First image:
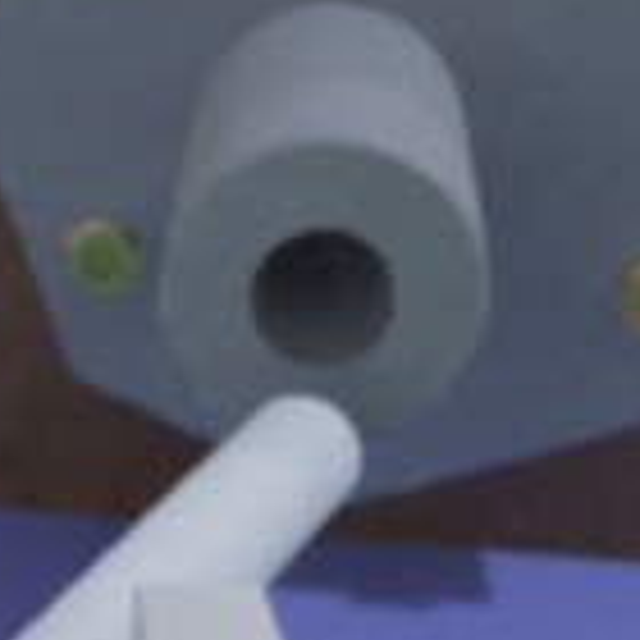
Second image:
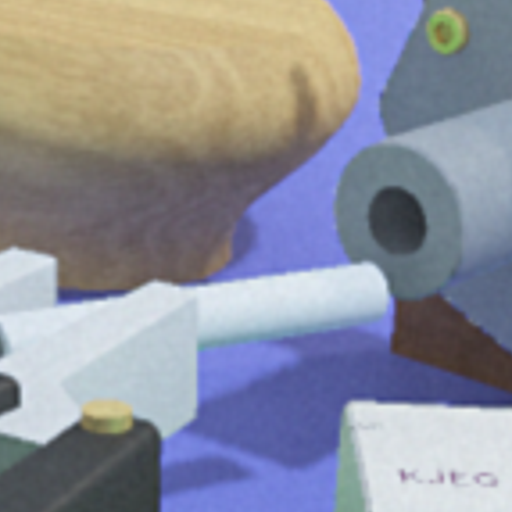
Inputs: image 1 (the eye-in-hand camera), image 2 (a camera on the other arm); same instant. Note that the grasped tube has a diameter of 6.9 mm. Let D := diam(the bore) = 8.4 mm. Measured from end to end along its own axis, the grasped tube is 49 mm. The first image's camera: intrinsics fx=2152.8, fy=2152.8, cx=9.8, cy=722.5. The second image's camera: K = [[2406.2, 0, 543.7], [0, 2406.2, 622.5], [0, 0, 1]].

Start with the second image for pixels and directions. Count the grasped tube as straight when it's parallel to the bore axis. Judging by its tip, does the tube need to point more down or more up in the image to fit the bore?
up
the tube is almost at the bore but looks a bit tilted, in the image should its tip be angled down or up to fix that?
its tip should be angled up.
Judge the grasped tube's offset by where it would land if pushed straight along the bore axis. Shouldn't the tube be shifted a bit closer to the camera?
Yes
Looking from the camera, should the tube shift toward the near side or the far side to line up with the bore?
Near side
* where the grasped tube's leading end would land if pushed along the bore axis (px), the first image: (303, 427)
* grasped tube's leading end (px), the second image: (370, 293)
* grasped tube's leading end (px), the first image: (302, 454)
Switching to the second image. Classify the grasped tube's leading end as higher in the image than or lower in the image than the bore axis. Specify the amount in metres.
lower, 0.0066 m
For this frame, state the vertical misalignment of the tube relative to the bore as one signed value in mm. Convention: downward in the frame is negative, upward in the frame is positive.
-6.6 mm
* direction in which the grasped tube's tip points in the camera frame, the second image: [0.75, -0.21, 0.62]
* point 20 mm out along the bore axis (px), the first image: (318, 436)
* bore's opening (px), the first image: (322, 299)
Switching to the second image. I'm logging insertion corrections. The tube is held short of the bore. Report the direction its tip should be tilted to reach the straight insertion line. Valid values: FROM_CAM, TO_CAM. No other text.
FROM_CAM
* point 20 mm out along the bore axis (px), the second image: (295, 258)
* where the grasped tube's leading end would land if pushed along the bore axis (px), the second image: (389, 285)
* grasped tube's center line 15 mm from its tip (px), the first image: (206, 552)
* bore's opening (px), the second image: (397, 221)
